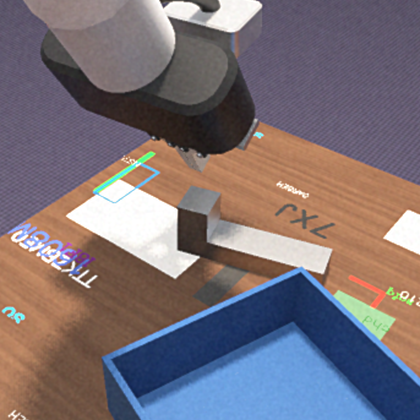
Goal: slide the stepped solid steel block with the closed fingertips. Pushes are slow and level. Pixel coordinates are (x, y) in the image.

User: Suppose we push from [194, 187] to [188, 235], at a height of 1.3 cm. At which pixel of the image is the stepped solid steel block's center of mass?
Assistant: [239, 240]

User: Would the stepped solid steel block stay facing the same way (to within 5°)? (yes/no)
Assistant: no
